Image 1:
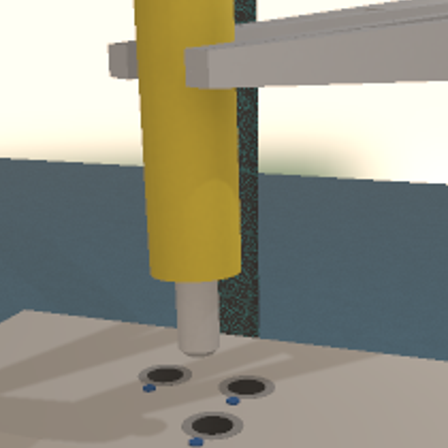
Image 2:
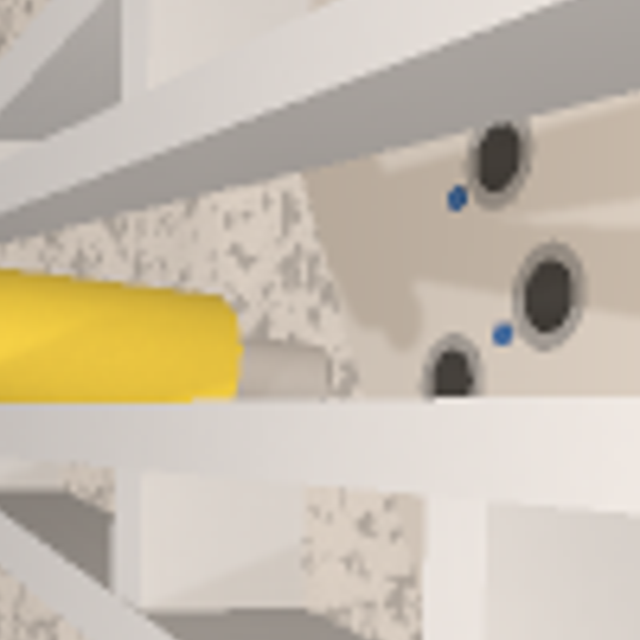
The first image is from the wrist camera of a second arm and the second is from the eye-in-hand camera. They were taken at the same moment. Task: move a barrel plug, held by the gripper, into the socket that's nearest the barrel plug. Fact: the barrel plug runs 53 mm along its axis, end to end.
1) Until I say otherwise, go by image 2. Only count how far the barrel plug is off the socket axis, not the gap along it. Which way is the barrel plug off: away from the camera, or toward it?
away
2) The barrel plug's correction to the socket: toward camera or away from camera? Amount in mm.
Toward camera, 2 mm.
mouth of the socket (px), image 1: (212, 425)
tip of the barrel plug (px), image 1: (199, 352)
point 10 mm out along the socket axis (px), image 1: (210, 358)
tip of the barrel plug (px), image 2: (320, 377)
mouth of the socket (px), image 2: (451, 383)
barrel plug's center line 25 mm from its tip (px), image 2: (49, 347)
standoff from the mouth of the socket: 11 mm
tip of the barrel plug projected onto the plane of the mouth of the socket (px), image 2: (438, 383)
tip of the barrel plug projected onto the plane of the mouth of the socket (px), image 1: (201, 429)
